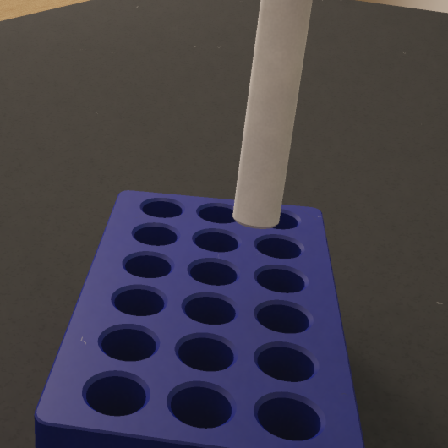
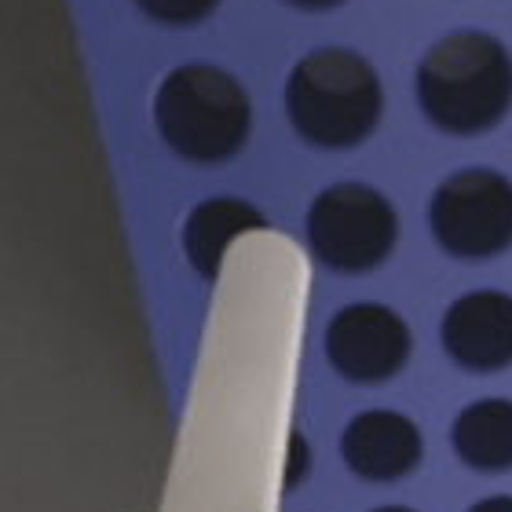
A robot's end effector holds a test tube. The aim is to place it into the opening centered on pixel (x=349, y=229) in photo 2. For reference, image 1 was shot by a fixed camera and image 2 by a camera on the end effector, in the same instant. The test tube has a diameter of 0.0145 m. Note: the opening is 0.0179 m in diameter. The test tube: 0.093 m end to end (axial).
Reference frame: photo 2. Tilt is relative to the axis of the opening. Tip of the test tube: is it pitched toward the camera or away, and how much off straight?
Toward, 8°
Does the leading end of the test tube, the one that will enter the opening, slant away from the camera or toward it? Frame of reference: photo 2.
toward
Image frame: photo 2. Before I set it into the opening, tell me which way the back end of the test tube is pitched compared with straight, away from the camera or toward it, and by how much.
Away from the camera by 8°
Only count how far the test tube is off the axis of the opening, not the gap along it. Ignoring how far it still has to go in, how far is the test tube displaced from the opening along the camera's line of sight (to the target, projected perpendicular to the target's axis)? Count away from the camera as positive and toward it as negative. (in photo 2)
-5.0 mm
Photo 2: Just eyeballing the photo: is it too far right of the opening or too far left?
It's too far left.
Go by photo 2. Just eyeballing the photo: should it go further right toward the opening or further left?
It should go further right.
